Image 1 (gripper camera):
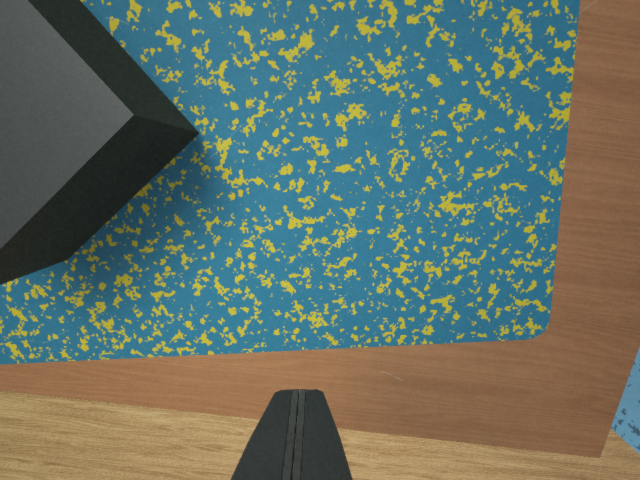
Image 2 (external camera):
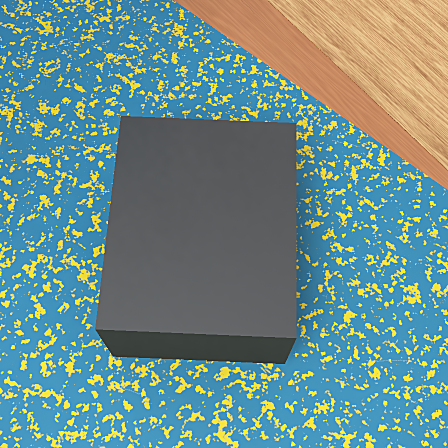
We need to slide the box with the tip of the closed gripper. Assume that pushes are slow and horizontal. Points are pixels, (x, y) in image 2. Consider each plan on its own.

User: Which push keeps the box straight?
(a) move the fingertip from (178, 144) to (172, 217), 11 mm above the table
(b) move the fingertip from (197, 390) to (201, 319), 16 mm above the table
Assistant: (b)

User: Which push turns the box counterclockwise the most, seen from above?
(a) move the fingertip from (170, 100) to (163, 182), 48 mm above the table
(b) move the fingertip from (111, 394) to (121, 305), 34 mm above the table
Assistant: (a)

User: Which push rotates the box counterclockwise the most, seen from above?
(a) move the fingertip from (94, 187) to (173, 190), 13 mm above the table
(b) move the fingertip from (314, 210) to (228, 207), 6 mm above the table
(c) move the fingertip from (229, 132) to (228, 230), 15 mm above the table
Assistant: (b)

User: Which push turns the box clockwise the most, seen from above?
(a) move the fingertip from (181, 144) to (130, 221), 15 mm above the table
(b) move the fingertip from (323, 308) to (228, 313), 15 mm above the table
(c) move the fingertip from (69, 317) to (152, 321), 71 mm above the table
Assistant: (b)
